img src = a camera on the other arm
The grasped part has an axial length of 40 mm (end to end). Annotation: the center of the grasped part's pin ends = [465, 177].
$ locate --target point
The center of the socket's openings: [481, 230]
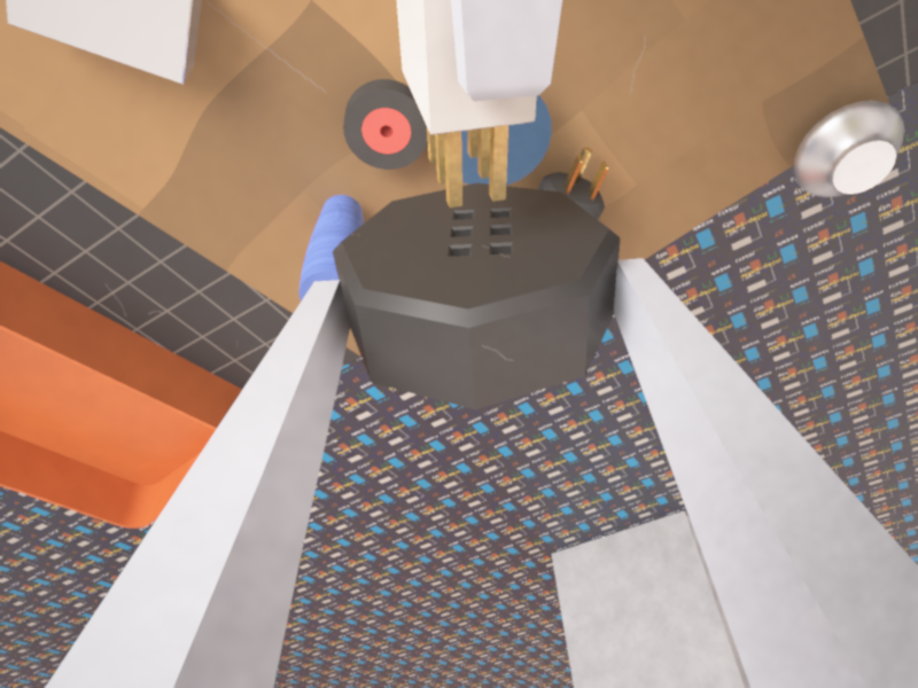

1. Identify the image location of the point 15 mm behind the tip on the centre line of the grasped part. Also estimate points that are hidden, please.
[464, 100]
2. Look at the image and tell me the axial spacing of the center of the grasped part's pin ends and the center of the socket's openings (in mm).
12.1 mm
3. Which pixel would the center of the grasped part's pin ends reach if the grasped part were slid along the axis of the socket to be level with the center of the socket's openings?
[469, 235]
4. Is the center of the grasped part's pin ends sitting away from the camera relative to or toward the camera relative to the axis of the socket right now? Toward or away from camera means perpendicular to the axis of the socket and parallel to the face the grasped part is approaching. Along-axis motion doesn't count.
Toward
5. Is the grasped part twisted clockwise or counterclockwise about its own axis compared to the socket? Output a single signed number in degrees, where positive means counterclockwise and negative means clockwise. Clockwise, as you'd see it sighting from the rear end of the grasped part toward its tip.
16
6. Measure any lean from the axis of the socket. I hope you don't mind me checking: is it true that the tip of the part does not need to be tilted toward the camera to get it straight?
No
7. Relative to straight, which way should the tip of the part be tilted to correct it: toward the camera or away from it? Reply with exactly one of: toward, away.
toward
